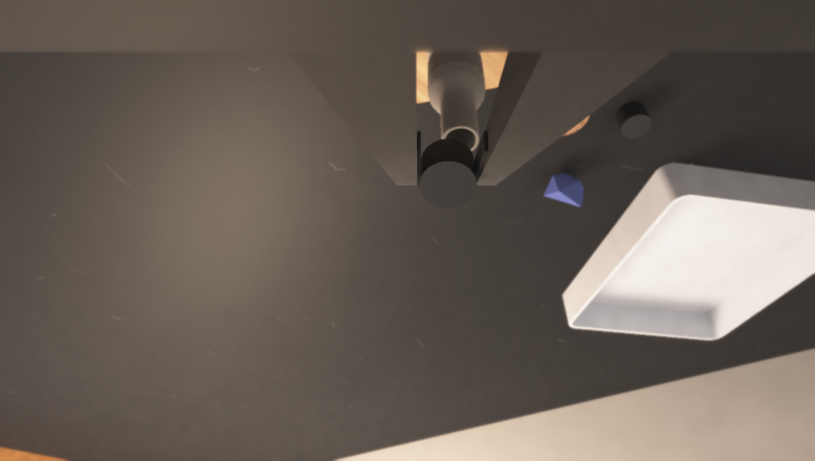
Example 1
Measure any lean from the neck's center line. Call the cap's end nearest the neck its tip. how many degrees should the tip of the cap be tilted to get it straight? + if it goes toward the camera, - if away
+11°

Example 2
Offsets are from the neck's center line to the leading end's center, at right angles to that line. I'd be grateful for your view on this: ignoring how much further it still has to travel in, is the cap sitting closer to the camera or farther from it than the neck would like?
closer

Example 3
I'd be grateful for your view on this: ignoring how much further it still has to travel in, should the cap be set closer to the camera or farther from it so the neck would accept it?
farther

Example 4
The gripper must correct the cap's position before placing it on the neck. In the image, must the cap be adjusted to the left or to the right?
To the right

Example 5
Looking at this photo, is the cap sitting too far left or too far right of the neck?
It's sitting too far left.
